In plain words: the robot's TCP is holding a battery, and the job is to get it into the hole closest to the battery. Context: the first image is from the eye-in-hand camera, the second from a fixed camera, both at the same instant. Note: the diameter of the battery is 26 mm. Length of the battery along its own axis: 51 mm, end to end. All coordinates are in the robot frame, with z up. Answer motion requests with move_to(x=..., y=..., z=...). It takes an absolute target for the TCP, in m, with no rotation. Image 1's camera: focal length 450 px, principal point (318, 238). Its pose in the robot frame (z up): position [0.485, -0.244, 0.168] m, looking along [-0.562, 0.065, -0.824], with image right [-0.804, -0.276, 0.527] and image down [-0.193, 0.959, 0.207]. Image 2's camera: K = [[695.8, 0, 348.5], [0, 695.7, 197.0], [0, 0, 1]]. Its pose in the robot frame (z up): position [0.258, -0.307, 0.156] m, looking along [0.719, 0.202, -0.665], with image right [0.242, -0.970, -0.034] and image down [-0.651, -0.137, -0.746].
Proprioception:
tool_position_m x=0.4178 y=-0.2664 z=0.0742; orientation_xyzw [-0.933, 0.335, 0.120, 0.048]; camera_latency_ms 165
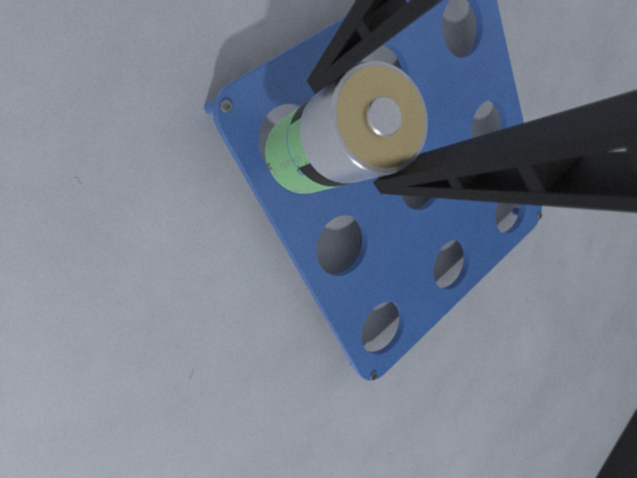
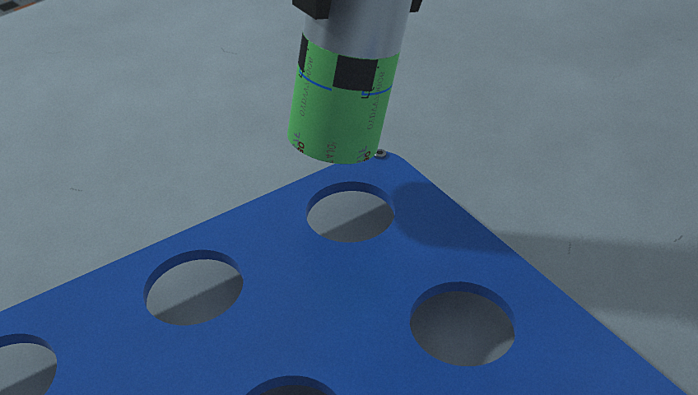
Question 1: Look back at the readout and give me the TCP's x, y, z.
x=0.4178 y=-0.2664 z=0.0742
